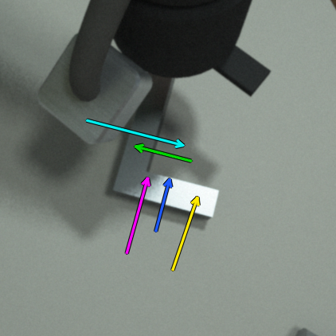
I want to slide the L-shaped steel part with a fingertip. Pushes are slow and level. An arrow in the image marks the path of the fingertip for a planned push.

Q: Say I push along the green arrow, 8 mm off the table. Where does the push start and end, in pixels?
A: From (190, 160) to (135, 146)

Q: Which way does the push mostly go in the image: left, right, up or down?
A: left

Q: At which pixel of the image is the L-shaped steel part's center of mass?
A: (157, 149)

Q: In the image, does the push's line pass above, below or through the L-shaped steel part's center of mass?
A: Through it

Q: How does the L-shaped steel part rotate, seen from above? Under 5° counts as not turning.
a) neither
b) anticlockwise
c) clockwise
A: a
